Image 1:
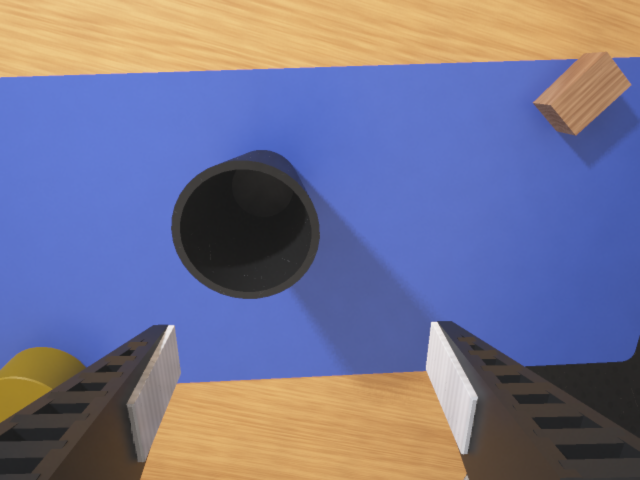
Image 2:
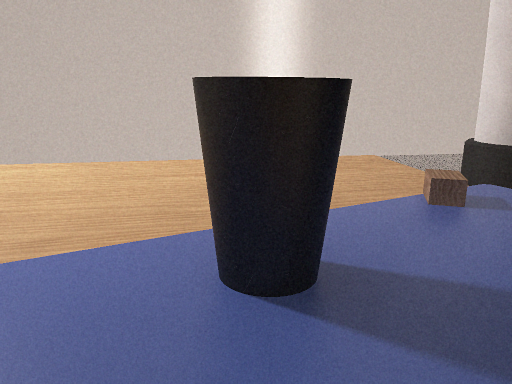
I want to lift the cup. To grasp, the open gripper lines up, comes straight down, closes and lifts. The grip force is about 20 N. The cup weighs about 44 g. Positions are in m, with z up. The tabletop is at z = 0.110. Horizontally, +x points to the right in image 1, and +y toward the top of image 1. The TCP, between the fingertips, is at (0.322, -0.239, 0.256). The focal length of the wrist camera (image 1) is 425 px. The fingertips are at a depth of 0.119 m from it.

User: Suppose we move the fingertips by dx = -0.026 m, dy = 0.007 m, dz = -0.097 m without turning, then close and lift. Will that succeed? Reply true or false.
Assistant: true

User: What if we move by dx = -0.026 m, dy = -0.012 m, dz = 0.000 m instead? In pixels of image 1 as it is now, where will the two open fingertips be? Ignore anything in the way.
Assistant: (90, 386) and (335, 381)

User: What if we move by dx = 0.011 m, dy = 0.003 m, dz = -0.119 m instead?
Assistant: (258, 210) and (388, 210)

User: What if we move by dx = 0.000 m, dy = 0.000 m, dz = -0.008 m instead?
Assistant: (185, 334) and (421, 330)

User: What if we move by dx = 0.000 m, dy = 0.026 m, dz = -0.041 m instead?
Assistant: (201, 215) and (402, 214)

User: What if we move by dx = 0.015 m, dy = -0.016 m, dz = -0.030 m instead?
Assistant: (249, 336) and (442, 333)

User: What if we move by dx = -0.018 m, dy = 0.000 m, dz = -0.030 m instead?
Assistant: (147, 299) and (351, 296)

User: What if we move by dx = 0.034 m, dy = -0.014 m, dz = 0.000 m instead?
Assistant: (301, 385) and (537, 381)
